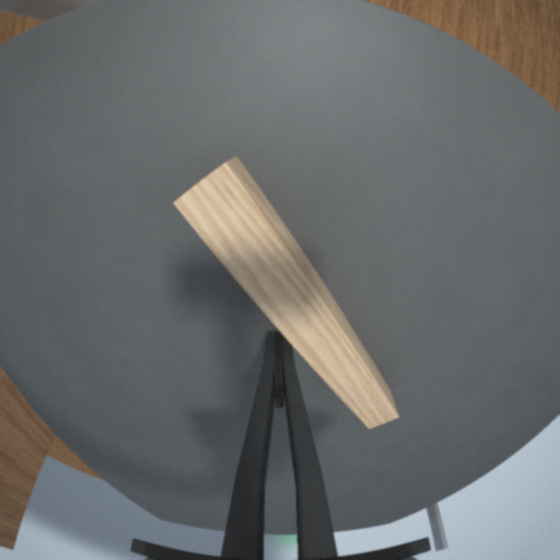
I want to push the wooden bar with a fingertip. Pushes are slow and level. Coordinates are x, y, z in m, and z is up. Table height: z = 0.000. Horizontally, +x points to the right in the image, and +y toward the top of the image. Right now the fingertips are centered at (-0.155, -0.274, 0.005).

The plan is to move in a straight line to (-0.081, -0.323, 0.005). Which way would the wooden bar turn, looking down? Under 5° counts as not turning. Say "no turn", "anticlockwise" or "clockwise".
anticlockwise
